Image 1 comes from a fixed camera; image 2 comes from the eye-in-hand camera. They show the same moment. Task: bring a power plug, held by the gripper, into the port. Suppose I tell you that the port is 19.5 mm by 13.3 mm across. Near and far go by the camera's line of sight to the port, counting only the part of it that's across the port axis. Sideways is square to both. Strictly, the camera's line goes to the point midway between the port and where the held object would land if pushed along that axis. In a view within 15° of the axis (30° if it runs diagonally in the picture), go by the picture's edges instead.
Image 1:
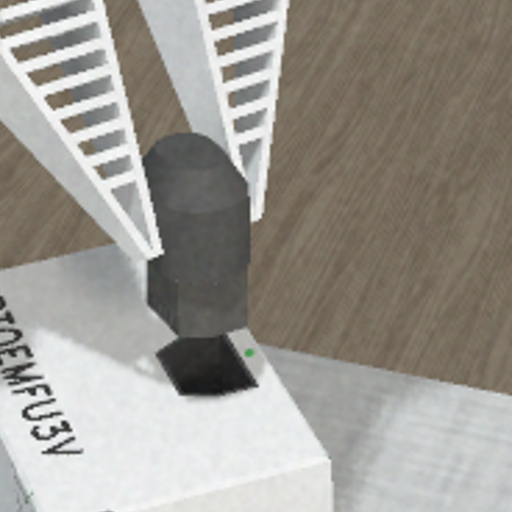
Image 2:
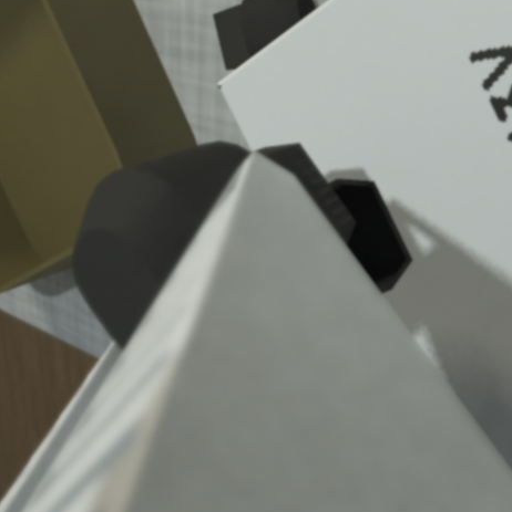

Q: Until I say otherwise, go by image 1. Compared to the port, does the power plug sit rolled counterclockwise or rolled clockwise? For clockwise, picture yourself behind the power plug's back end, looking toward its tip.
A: counterclockwise

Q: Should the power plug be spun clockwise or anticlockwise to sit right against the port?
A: clockwise

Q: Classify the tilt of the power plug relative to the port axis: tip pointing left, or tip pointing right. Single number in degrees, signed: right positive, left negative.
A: -2

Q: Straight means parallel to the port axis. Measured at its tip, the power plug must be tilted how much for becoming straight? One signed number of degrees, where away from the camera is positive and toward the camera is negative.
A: +4°

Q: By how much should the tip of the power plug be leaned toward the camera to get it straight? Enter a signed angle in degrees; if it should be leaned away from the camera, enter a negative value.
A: -4°

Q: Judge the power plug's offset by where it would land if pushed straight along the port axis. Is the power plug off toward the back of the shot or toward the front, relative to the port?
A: Toward the front

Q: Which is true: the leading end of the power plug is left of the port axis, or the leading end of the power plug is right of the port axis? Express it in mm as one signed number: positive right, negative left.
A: -1
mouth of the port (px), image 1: (203, 365)
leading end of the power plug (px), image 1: (193, 313)
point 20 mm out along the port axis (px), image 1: (198, 280)
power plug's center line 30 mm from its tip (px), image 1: (190, 172)
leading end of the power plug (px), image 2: (298, 206)
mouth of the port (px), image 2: (357, 237)
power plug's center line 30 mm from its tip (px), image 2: (154, 283)
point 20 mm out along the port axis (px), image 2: (301, 270)
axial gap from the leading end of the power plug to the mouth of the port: 19 mm
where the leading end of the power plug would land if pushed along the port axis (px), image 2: (353, 184)
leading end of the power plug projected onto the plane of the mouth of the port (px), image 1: (199, 394)

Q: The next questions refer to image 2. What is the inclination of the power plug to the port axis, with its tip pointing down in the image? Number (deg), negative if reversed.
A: -3
